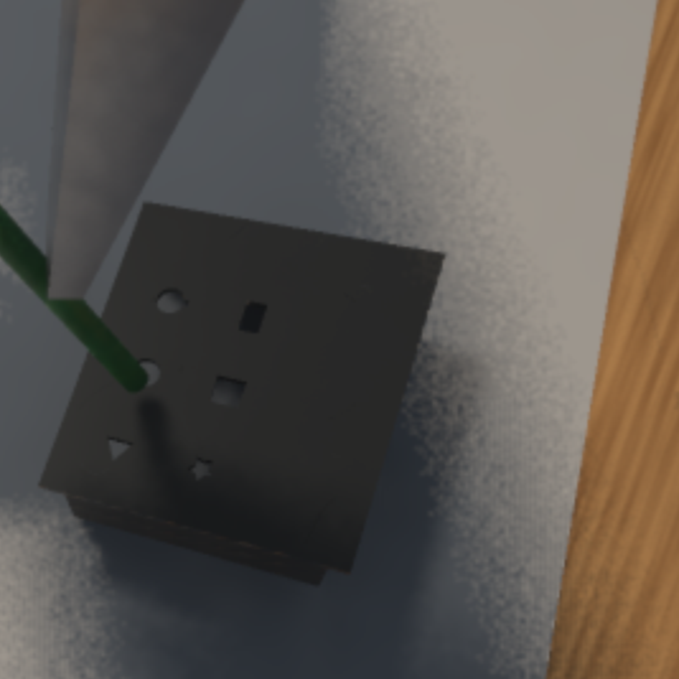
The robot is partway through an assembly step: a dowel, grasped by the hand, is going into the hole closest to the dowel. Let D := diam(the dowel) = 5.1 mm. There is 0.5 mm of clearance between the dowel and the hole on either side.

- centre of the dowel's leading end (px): [136, 380]
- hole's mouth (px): [144, 372]
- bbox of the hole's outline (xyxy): [129, 358, 160, 386]
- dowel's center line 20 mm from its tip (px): [88, 328]
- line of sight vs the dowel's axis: 38 deg
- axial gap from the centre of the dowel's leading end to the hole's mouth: 6 mm
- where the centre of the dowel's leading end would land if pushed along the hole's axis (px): [138, 394]
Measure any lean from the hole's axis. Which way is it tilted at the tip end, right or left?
right
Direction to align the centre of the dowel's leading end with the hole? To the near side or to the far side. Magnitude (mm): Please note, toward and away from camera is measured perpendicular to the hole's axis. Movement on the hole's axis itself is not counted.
4 mm to the far side
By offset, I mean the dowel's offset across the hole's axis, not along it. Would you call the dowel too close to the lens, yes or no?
Yes
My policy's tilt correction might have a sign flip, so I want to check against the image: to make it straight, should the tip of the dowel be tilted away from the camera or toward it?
The tip should be tilted away from the camera.
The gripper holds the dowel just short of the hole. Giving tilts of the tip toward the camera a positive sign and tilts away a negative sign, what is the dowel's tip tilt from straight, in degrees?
+6°
